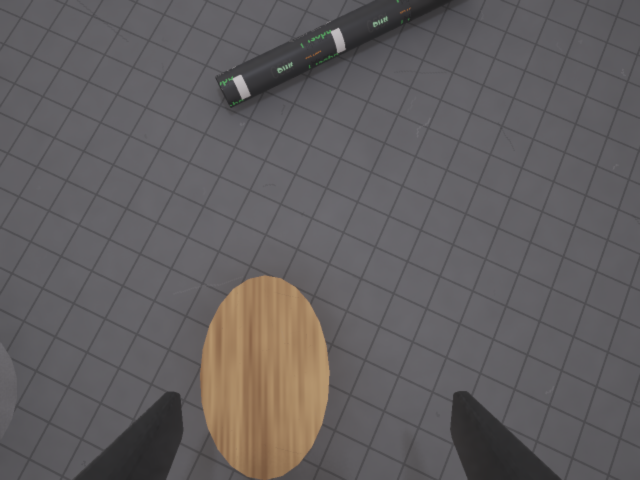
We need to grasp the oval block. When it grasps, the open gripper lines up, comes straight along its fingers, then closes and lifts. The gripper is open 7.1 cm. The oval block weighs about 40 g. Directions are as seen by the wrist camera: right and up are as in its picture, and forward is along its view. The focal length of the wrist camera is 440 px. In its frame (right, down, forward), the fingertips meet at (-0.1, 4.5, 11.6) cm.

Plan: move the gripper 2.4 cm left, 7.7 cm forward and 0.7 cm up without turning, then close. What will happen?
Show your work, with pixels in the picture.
Open fingertips: (181, 328) and (344, 328)
Their height above the table: 0.9 cm
Way in: clear.
The fingers overlap it by 1.7 cm from their tips.
Width at the pads: 5.1 cm
Once gripped, the pads press on it about 5° from head-on.
Weight: about 40 g
Center of mass: (267, 370)
The pads can hold that.
Answer: It's held firmly, and lifts cleanly.
